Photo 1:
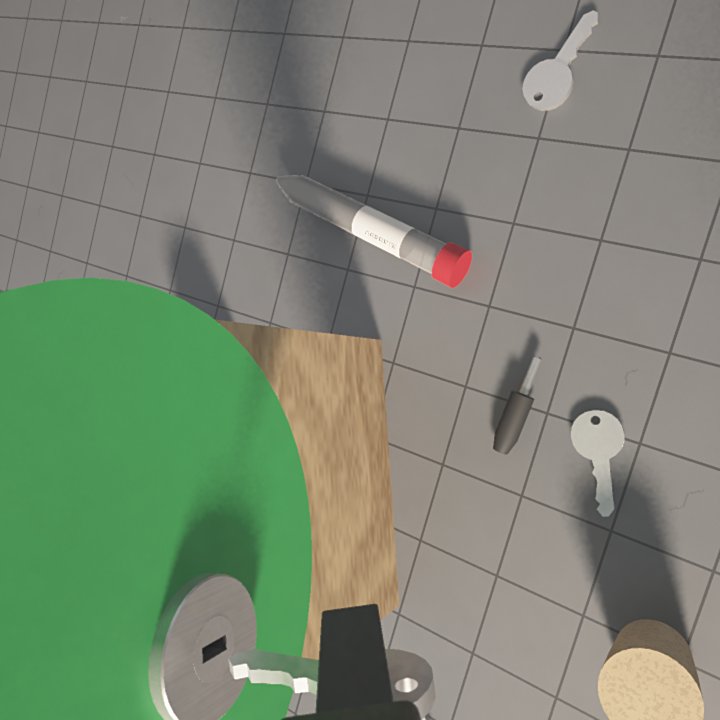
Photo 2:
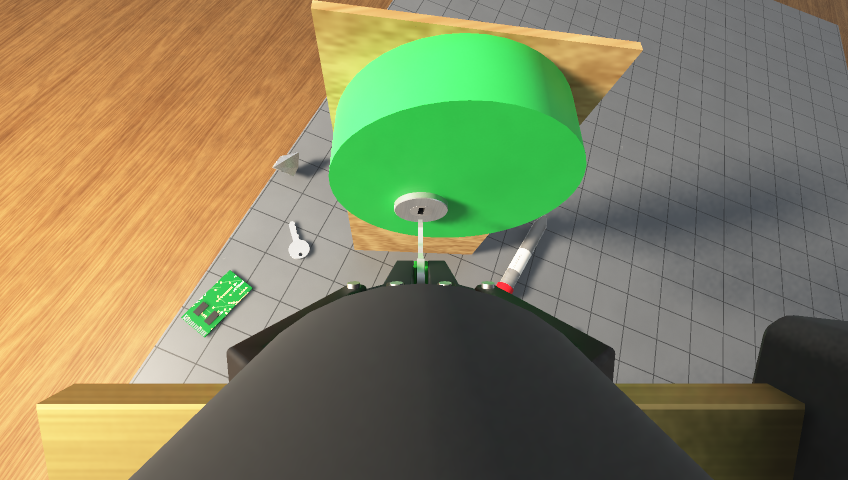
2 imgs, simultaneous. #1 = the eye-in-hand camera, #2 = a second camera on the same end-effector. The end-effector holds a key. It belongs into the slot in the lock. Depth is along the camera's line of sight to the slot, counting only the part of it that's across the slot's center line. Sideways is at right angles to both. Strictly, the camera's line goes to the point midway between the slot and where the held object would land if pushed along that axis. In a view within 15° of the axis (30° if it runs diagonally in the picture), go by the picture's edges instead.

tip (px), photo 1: (232, 662)
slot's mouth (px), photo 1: (214, 648)
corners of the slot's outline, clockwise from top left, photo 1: (201, 648), (226, 634), (226, 649), (202, 664)
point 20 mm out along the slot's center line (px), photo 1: (291, 661)
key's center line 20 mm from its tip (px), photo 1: (313, 677)
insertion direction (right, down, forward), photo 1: [-0.89, 0.09, 0.46]
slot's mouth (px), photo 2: (421, 211)
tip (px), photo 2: (420, 220)
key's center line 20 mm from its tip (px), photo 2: (420, 254)
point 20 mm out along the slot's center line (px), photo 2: (421, 244)
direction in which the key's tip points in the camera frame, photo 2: [-0.01, -0.92, 0.39]
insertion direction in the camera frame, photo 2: [0.00, -0.93, 0.36]
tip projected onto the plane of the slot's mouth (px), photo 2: (420, 208)
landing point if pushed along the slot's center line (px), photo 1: (206, 657)
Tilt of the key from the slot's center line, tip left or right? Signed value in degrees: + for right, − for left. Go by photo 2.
-1
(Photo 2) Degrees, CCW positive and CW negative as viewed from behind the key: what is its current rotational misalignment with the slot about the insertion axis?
7°
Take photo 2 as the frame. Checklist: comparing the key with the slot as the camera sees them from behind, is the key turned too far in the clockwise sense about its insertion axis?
No
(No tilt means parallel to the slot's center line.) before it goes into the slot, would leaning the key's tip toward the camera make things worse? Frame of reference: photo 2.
no
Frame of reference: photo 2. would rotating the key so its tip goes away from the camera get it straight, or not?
no
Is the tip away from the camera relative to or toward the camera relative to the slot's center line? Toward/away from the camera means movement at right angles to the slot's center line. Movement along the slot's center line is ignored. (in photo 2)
toward
